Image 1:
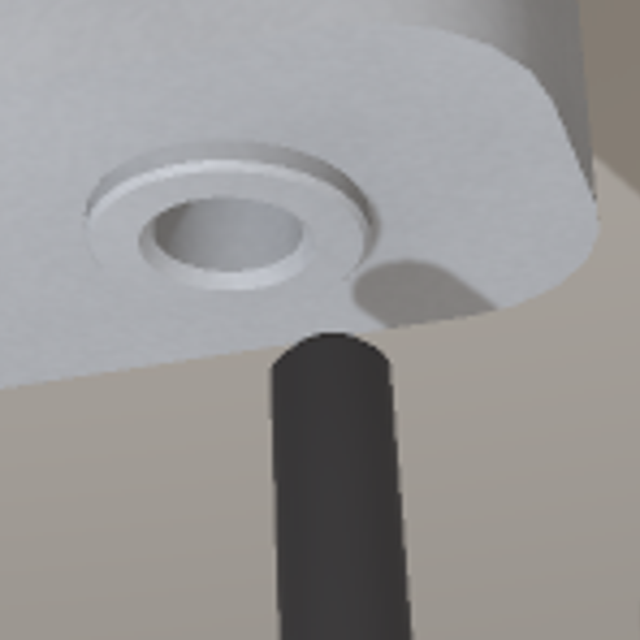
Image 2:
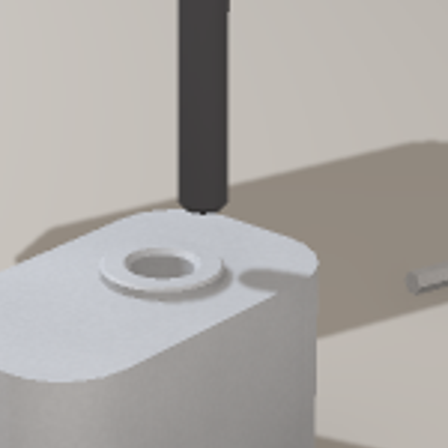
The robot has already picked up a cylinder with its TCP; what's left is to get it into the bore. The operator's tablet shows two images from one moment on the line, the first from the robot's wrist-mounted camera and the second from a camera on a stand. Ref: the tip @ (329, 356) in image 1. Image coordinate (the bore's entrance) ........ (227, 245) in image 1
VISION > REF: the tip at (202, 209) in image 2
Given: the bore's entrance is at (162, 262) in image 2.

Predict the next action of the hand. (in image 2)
Tilt the cylinder's back end 6° toward the camera, pivoting on its tip. Move the cylinder 5.3 mm left and 2.6 mm toward the camera. Then slide it straight in.
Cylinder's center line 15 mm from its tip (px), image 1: (344, 622)
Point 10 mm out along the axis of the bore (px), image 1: (221, 412)
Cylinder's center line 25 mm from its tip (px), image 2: (203, 21)
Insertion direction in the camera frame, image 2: [0.01, 0.96, 0.28]
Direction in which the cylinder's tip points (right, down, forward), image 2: [0.01, 0.98, 0.19]
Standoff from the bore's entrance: 6.5 mm
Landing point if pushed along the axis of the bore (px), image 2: (202, 255)
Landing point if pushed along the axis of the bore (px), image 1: (330, 250)

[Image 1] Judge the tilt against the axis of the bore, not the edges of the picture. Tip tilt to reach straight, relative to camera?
5° toward the camera.

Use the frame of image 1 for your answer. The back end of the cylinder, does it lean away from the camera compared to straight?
No
